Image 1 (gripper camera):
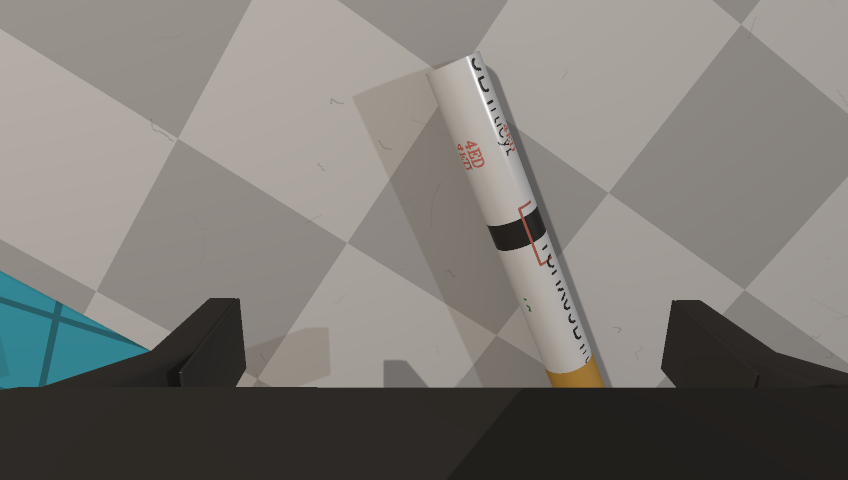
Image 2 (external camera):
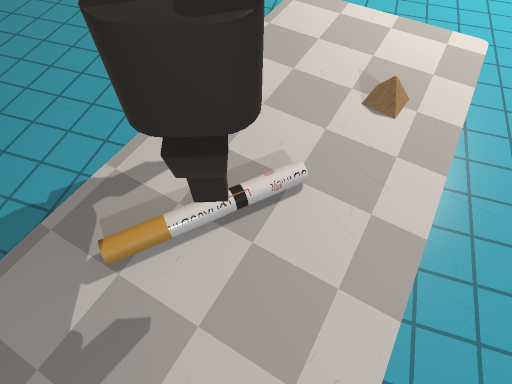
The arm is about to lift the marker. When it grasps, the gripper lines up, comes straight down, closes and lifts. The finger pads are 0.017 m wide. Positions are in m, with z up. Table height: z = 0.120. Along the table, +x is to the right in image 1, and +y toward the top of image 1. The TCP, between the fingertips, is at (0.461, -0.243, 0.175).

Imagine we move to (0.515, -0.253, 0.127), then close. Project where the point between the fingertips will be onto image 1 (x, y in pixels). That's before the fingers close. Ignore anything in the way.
(613, 290)

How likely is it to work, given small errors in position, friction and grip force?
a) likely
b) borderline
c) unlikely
b
